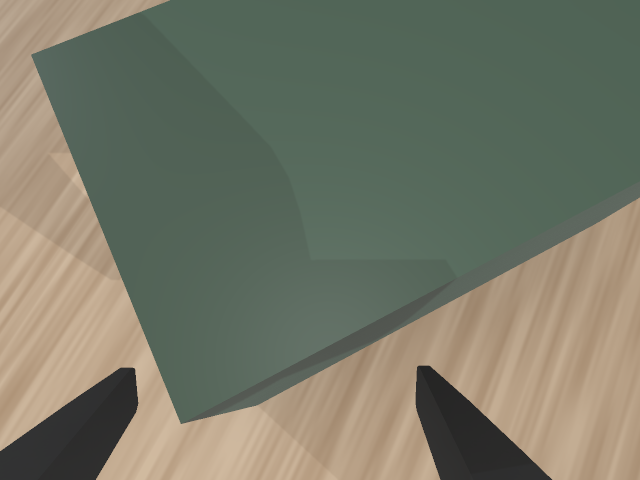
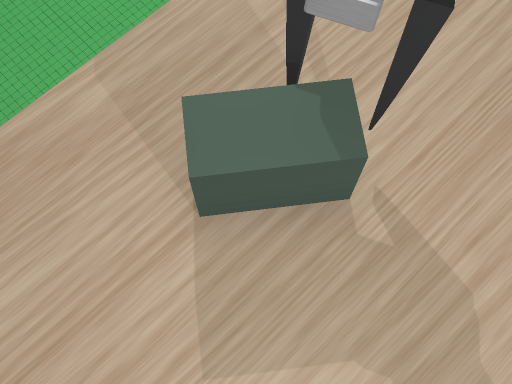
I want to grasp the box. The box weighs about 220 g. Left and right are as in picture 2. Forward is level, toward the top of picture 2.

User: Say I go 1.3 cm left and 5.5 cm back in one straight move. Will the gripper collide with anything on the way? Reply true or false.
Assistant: true
